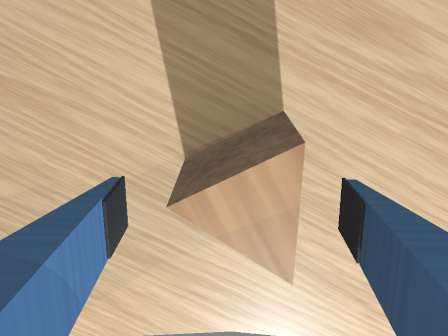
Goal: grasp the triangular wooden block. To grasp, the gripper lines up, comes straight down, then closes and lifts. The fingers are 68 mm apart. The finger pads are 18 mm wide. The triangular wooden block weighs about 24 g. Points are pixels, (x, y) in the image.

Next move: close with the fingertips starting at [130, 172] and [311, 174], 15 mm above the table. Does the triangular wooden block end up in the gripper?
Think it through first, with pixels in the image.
Way in: clear.
The fingers overlap it by 27 mm from their tips.
Width at the pads: 39 mm
Once gripped, the pads press on it head-on.
Weight: about 24 g
Center of mass: [250, 184], 6 mm horizontally from the middle of where it's gripped
The pads can hold that.
Answer: Yes
